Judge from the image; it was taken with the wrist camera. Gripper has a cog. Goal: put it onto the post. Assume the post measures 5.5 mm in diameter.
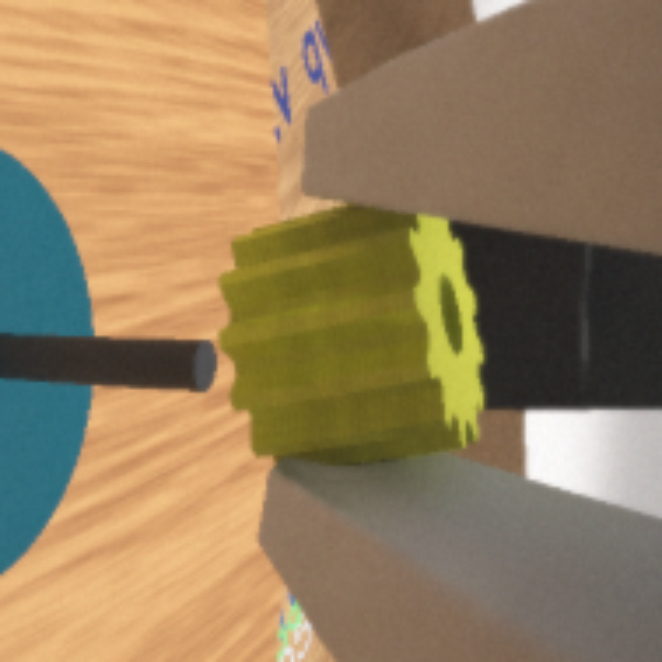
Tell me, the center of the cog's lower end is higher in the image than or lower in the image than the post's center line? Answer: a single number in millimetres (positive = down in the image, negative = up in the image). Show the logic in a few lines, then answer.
Leading end at [274, 351], post at [205, 365]
Gap along the axis ≈ 12.4 mm
Pushed straight on, it lands at [152, 348]
Its miss has a component of 15.9 px up in the image
Scale that way ≈ 10.1 px/mm
Offset = 15.9 / 10.1 = 1.6 mm
=> -1.6

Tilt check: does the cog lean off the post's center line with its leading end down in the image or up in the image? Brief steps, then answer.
Leading end at [274, 351]
10 mm back along its center line: [380, 329]
If it were straight, that would be at [382, 352]
The difference has a component of 22.5 px up in the image
At about 12.02 px/mm, that's 22.5 / 12.02 = 1.9 mm
Its back end leans asin(1.9 / 10) = 11° that way, so its leading end points down in the image
=> down

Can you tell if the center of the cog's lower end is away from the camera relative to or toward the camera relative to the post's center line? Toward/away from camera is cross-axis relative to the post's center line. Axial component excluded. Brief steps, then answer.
Leading end at [274, 351], post at [205, 365]
Gap along the axis ≈ 12.4 mm
Pushed straight on, it lands at [152, 348]
Its miss has a component of 53.7 px toward the camera
Scale that way ≈ 4.61 px/mm
Offset = 53.7 / 4.61 = 11.6 mm
=> toward
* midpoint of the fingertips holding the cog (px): [354, 326]
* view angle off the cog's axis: 67°
